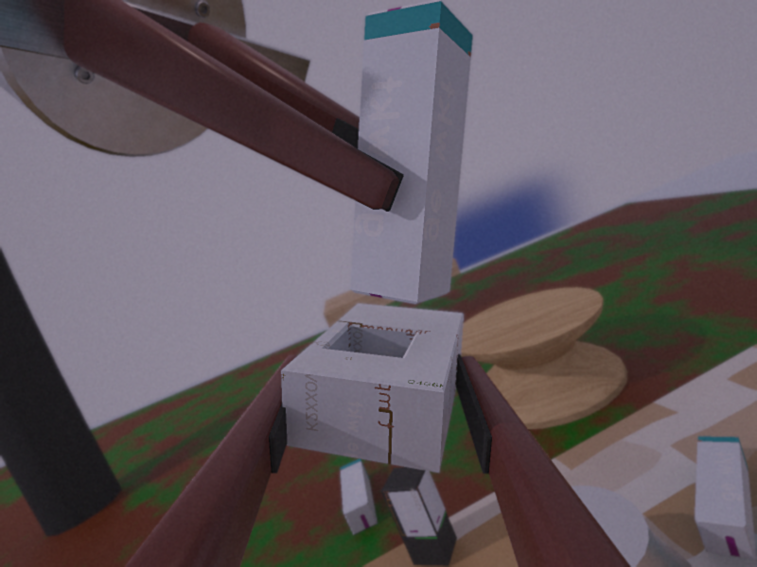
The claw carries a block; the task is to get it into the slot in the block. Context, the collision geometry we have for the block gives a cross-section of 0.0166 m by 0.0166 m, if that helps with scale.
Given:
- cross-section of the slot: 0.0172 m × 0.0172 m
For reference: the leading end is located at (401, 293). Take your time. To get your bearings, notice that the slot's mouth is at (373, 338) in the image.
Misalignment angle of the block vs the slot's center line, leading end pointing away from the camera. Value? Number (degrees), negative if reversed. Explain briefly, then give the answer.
Leading end at (401, 293)
50 mm back along its center line: (418, 59)
If it were straight, that would be at (409, 53)
The difference has a component of 4.7 px away from the camera
At about 1.34 px/mm, that's 4.7 / 1.34 = 3.5 mm
Its tail end leans asin(3.5 / 50) = 4° that way, so its leading end points towards the camera
Answer: -4

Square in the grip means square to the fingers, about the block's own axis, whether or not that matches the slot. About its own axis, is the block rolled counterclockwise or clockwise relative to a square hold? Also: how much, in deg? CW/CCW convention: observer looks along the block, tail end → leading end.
2 deg counterclockwise

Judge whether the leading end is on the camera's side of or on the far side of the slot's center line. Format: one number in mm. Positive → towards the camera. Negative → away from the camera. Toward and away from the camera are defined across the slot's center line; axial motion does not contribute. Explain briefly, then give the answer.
Leading end at (401, 293), slot at (373, 338)
Gap along the axis ≈ 11.5 mm
Pushed straight in, it lands at (399, 341)
Its miss has a component of 2.4 px towards the camera
Scale that way ≈ 1.54 px/mm
Offset = 2.4 / 1.54 = 1.6 mm
Answer: 1.6

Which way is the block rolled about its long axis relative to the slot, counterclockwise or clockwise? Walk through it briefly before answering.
Across its leading end, its midline runs from (373, 288) to (431, 299)
Matched to the slot, that would run from (369, 290) to (434, 297)
So it's rolled about 17° clockwise
Answer: Clockwise

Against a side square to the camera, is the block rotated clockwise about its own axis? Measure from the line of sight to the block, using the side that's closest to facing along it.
Yes

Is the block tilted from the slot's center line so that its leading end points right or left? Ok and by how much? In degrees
2 deg left

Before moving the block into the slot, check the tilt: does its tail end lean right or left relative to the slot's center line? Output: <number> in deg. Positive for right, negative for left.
2

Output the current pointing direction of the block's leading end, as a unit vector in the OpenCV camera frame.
[-0.07, 0.98, 0.16]

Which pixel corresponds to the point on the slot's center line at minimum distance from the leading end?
(374, 291)

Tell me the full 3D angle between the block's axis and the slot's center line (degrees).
5
